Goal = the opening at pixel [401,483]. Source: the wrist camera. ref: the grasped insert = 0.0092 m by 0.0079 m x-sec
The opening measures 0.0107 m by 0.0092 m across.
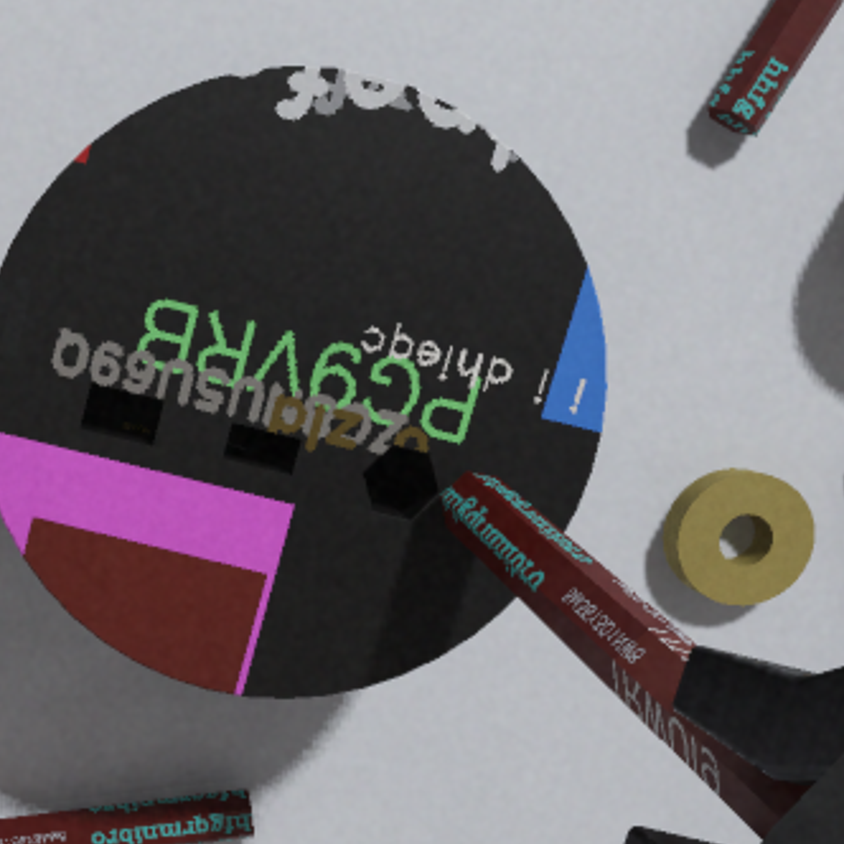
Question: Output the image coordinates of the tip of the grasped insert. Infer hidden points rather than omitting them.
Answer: (471,501)
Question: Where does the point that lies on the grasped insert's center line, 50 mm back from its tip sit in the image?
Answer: (673,686)
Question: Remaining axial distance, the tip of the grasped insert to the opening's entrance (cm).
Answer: Unclear when looking along the axis: about 0 to 0.7 cm. A side view would help.
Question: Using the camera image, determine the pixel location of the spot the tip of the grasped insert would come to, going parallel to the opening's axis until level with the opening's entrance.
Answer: (464,497)
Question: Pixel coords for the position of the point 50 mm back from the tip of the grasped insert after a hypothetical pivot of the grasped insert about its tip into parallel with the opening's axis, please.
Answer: (601,577)
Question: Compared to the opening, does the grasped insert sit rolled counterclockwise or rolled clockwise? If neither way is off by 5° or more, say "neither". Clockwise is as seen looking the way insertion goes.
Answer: neither
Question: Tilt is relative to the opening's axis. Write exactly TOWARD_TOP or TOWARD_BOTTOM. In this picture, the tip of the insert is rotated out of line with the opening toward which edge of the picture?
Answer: TOWARD_TOP
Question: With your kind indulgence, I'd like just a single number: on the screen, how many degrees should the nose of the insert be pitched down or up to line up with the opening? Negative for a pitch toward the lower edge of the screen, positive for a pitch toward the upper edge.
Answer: -13°
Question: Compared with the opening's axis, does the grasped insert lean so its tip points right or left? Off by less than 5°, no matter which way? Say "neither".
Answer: Left
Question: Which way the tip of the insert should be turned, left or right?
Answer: It should be turned to the right.
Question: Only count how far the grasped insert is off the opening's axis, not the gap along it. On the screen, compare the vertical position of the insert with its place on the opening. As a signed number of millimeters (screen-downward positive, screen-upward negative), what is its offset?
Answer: +2 mm
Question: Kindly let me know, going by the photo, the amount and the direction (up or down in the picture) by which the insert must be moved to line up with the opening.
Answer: Up, 2 mm
